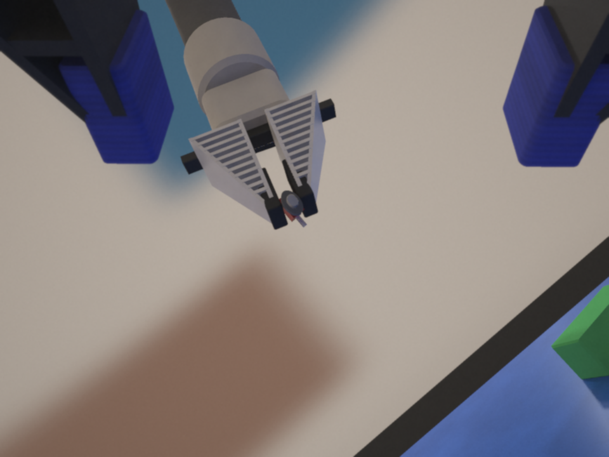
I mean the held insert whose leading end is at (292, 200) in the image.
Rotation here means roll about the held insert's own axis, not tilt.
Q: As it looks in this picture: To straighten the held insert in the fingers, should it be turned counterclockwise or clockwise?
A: clockwise
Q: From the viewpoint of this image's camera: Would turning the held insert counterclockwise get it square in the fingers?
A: no
